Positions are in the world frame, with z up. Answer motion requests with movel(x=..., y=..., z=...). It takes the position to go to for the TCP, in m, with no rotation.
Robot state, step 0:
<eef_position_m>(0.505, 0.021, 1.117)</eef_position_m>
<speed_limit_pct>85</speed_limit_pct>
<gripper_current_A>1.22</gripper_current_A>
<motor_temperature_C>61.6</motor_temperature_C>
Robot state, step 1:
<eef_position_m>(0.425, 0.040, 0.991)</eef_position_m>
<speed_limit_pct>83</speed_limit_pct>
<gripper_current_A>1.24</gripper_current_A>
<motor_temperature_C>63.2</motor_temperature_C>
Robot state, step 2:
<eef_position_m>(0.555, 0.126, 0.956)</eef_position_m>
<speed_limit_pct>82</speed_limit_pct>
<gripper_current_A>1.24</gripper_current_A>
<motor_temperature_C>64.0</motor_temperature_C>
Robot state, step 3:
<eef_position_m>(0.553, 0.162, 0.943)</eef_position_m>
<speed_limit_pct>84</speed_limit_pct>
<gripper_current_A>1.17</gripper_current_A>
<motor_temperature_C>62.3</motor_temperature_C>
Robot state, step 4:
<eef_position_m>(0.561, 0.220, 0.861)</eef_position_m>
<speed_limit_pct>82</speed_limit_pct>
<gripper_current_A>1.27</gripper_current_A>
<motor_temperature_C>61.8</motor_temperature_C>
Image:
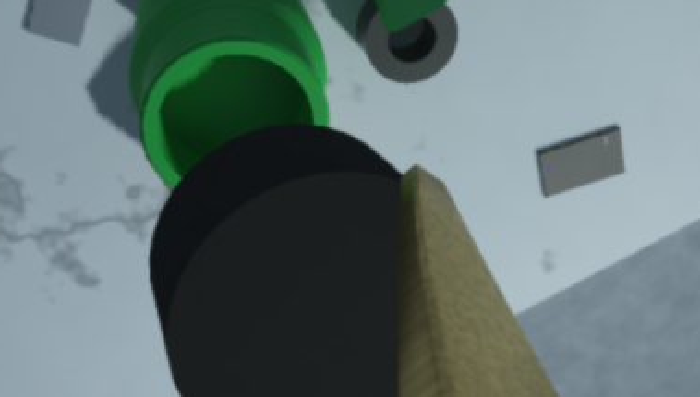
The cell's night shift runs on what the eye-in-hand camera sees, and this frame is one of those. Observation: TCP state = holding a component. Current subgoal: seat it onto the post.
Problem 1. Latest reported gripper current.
1.27 A
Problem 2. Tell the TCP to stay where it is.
movel(x=0.561, y=0.220, z=0.861)
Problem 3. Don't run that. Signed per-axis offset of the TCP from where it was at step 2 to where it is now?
(0.006, 0.094, -0.095)
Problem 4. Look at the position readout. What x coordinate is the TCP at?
0.561 m
